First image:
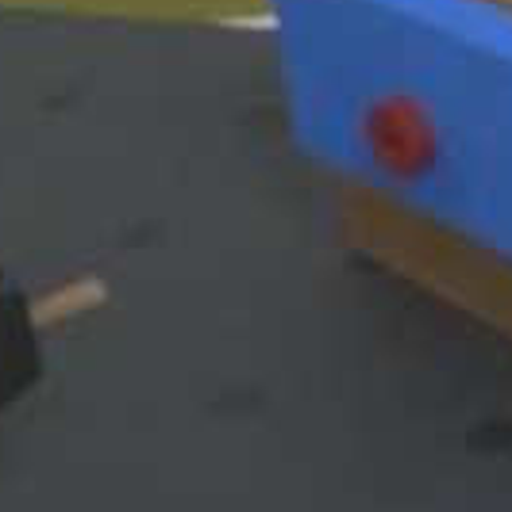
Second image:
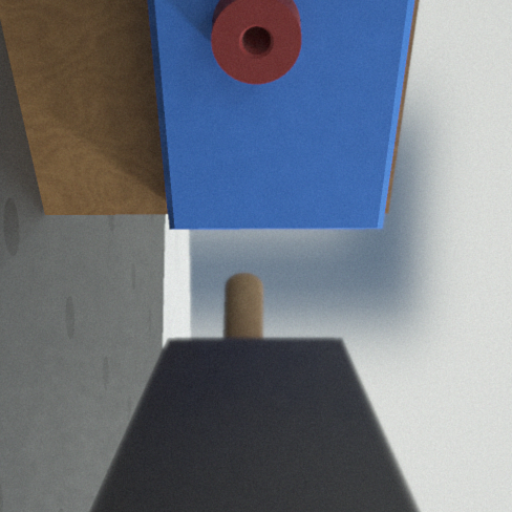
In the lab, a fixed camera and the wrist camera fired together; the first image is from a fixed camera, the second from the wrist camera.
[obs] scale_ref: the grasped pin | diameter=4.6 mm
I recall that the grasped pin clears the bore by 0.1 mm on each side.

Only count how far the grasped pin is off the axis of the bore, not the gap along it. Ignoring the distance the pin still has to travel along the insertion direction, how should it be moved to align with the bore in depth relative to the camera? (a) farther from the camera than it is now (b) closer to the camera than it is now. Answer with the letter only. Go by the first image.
b
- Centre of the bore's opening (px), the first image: (389, 142)
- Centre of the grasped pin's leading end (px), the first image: (98, 289)
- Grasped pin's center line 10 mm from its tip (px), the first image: (44, 314)
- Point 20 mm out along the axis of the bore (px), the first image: (296, 185)
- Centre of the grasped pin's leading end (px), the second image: (243, 287)
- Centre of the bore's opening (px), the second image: (256, 42)
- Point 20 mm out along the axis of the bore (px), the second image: (257, 105)
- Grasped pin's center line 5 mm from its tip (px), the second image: (243, 315)
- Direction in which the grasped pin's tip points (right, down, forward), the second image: [0.00, -0.73, 0.68]
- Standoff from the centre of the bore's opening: 60 mm
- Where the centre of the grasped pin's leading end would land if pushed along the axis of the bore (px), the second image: (244, 44)
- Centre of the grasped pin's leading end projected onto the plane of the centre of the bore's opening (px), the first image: (392, 153)

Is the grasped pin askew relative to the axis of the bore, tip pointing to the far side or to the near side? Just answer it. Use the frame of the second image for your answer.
Far side
